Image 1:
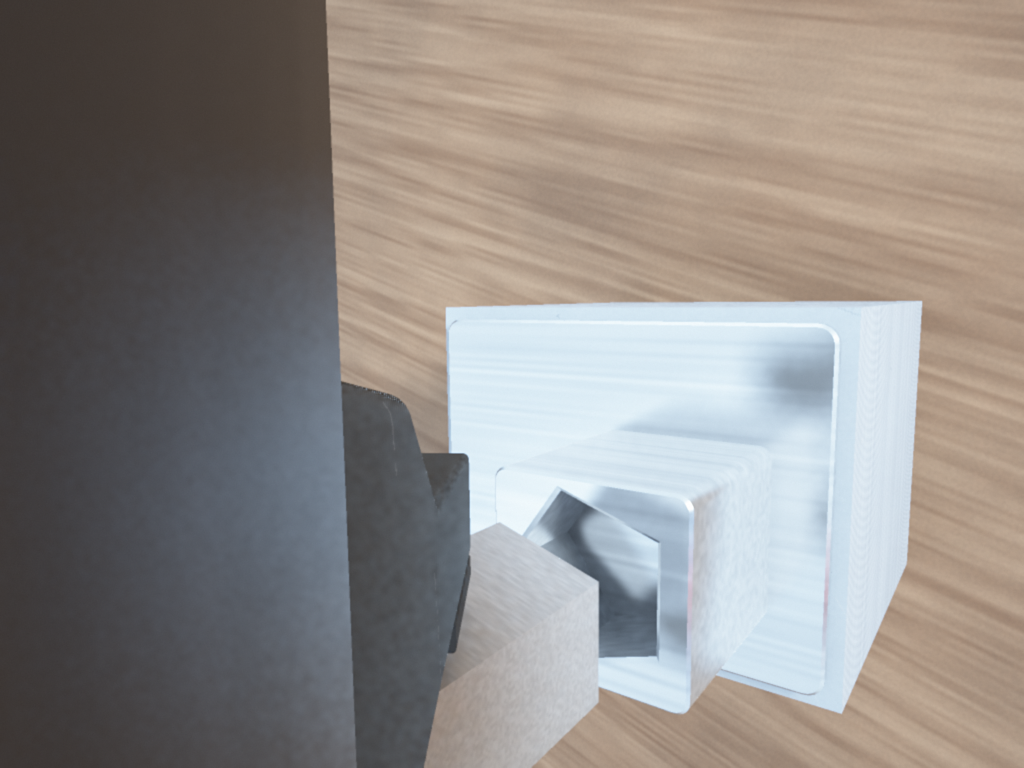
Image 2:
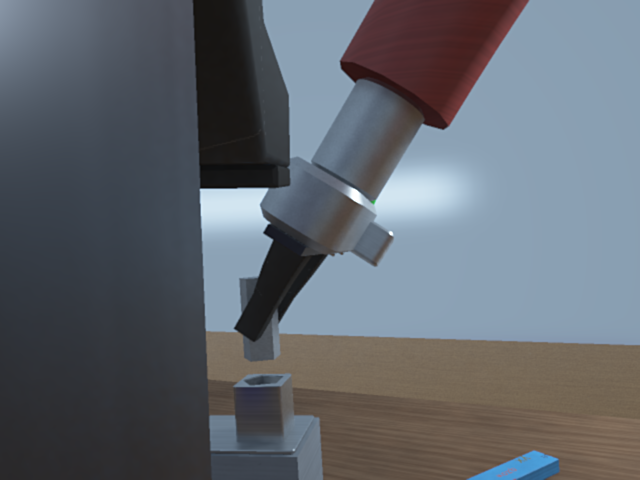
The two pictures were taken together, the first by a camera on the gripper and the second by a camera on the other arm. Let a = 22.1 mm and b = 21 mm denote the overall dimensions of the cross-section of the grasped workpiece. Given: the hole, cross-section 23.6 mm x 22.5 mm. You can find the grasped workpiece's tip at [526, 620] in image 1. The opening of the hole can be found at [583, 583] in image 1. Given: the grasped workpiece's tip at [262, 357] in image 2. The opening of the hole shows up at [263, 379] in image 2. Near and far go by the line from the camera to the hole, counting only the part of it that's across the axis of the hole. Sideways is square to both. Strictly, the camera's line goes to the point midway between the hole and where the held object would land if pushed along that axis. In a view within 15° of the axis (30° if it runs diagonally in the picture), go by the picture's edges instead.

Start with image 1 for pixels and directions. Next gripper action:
It's lined up and straight, so push it straight in.
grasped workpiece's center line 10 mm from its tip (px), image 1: [471, 656]
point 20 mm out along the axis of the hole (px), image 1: [490, 645]
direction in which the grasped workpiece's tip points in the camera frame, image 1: [0.59, -0.11, 0.80]
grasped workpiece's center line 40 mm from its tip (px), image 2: [258, 291]
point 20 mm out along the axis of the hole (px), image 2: [261, 346]
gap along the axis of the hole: 13.5 mm
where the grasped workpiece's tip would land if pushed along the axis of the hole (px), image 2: [263, 379]
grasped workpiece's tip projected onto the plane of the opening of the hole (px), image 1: [584, 581]

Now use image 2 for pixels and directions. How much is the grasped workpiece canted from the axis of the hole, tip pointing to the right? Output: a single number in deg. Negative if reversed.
0
